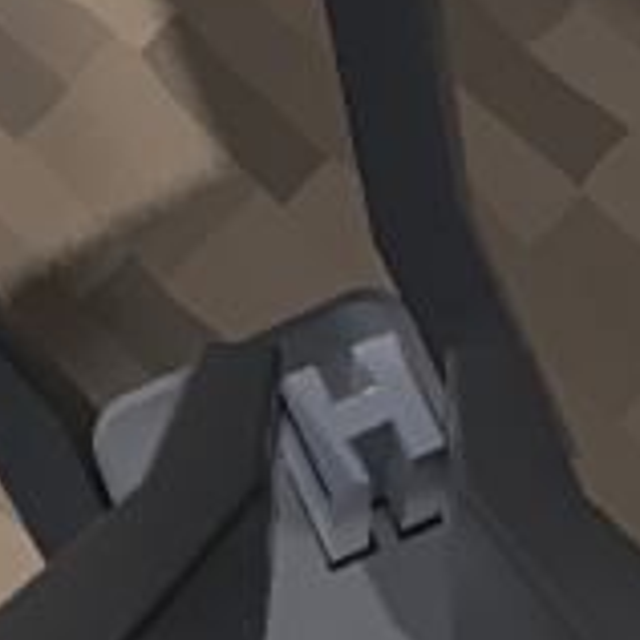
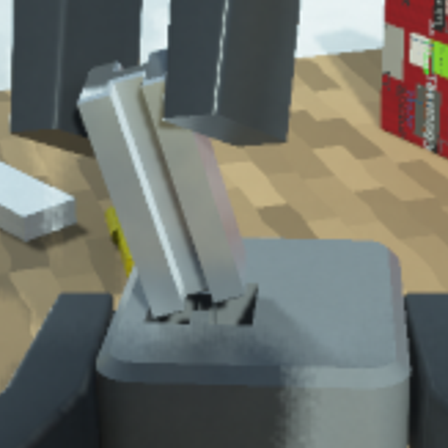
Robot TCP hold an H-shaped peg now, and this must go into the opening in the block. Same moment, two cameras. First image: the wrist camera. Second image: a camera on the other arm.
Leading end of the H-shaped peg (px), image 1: (360, 485)
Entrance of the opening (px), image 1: (363, 485)
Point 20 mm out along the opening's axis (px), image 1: (314, 482)
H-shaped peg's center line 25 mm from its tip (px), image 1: (361, 422)
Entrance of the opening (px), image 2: (203, 302)
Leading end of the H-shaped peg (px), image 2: (202, 286)
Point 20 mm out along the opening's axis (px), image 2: (200, 139)
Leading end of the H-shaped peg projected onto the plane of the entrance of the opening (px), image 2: (202, 302)
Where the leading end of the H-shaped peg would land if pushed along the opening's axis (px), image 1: (365, 486)
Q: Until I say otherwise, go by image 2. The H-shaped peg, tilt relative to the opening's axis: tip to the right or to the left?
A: Right
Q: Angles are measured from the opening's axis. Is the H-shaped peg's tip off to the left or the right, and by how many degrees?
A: The right, 16°
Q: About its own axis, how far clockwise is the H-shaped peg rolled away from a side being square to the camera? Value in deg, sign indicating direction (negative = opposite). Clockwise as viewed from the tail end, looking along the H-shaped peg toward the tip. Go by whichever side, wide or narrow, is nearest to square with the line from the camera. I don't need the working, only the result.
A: +11
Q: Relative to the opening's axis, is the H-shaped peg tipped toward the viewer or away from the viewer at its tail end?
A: Toward
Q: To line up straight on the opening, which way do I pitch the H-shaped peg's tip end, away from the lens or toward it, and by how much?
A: Toward the lens, 4°
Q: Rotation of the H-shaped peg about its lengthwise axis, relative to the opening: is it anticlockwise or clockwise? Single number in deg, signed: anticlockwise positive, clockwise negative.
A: +3
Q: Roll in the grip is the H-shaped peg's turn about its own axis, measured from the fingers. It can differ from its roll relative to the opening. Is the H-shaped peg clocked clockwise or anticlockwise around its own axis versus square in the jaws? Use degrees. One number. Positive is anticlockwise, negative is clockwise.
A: +26
